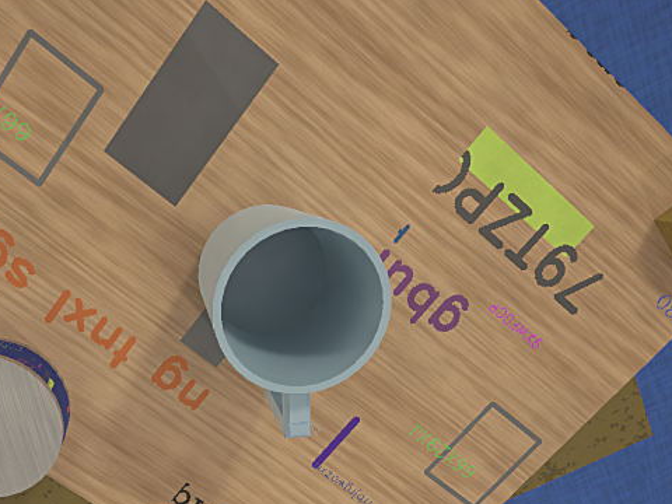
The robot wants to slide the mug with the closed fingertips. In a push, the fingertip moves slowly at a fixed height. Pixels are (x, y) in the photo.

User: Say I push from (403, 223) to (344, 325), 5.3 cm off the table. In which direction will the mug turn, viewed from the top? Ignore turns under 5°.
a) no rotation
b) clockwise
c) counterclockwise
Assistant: b
